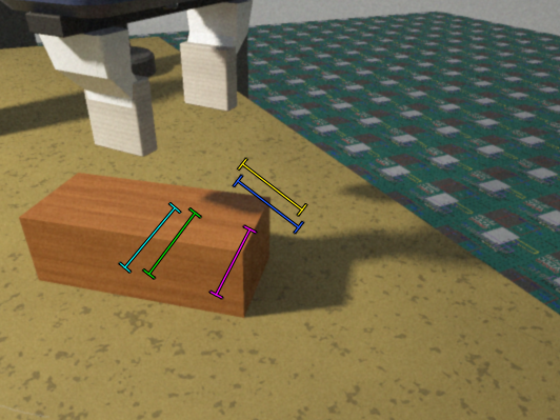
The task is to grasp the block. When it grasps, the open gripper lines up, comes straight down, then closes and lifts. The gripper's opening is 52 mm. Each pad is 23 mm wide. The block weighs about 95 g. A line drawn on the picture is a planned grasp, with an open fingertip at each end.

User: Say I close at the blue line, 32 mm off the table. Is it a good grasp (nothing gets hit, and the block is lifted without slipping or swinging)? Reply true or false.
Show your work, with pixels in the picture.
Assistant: Open fingertips: (237, 180) and (298, 227)
Way in: clear.
The fingers overlap it by 3 mm from their tips.
They meet a corner or a slope.
That's too steep for friction to hold.
Answer: false
